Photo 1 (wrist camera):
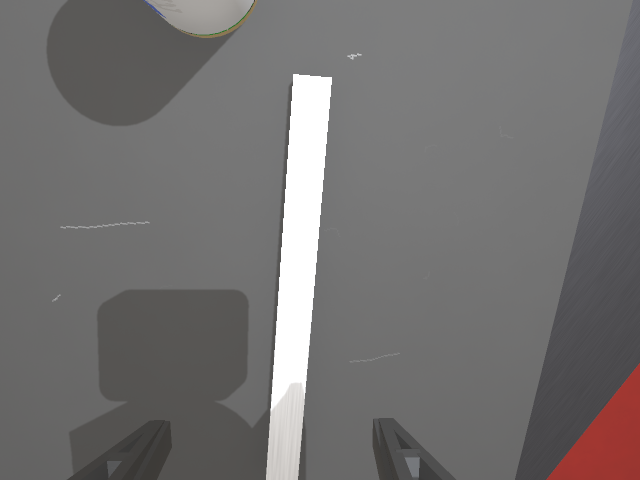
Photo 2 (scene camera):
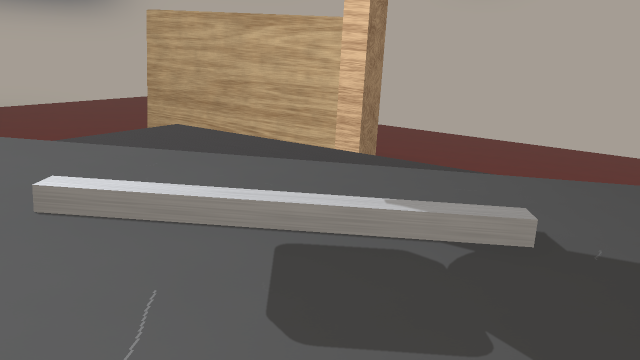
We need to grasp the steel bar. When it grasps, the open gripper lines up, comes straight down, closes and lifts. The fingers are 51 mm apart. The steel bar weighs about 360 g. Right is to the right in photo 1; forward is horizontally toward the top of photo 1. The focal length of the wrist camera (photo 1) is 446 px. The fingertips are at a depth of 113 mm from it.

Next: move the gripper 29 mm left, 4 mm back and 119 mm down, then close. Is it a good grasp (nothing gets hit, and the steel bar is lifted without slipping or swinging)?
No
